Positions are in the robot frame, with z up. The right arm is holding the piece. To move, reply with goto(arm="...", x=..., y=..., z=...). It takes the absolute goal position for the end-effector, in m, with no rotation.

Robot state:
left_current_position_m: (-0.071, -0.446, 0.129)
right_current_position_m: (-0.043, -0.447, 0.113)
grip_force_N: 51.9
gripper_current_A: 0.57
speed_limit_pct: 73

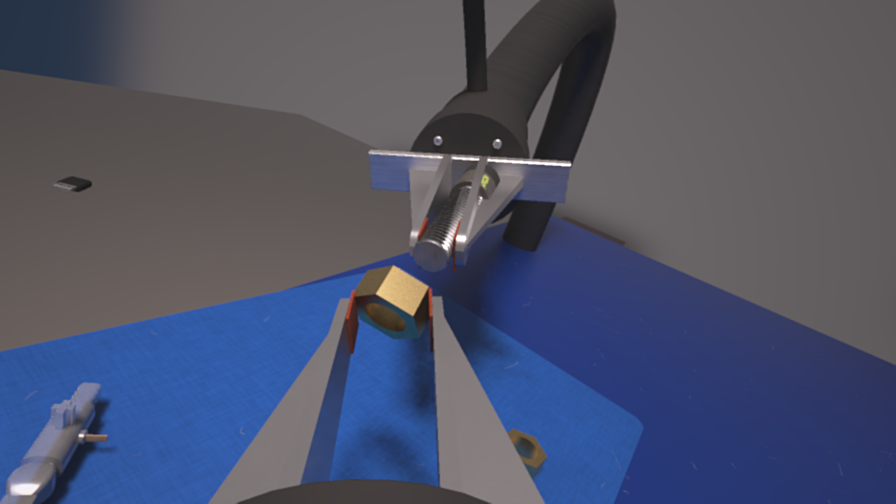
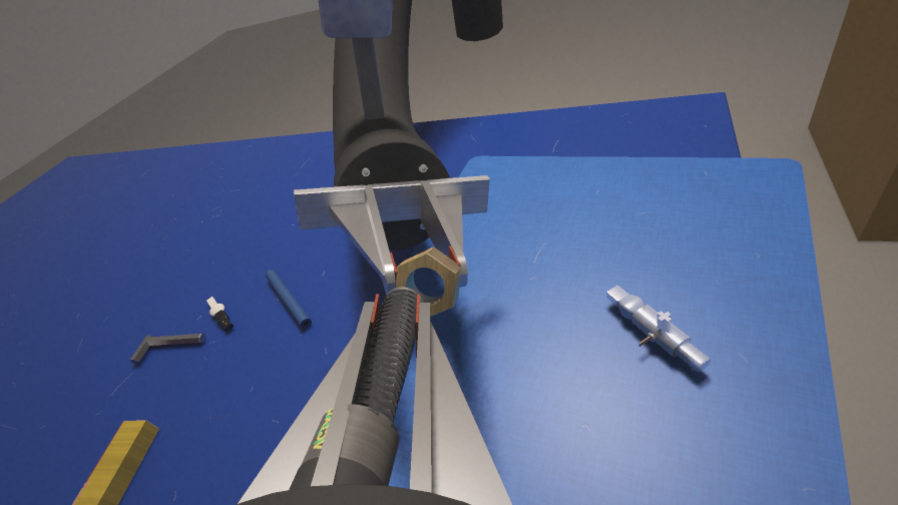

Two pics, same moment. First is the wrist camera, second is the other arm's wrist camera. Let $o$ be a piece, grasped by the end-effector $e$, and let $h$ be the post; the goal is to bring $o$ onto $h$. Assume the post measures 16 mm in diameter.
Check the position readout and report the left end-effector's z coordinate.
0.129

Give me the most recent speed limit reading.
73%
